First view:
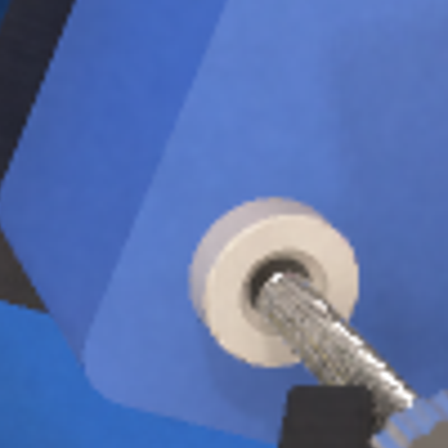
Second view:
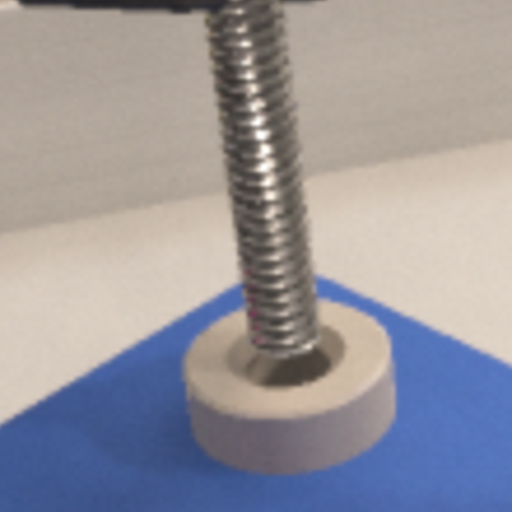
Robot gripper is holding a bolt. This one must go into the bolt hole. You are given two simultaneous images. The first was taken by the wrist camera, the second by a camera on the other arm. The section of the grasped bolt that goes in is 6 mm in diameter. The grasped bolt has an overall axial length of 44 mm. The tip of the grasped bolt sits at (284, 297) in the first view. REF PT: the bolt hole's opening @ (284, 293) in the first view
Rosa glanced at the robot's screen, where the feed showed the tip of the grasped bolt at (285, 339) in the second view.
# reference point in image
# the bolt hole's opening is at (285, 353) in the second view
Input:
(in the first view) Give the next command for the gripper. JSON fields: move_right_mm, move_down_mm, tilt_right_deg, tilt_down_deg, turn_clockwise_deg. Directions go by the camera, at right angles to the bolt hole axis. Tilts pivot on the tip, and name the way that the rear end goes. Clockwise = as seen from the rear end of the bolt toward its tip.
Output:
{"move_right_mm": 0.4, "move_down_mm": 0.0, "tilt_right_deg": 0, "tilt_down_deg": 0, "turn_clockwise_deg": 0}
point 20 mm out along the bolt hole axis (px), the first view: (355, 370)
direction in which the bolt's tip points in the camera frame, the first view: [-0.40, -0.35, 0.85]
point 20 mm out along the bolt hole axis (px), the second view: (257, 133)
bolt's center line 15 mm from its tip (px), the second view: (264, 175)
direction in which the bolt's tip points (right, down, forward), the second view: [0.07, 0.85, 0.53]
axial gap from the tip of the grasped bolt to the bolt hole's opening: 1 mm
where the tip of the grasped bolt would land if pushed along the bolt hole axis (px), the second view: (287, 350)
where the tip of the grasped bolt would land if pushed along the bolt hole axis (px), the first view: (281, 293)
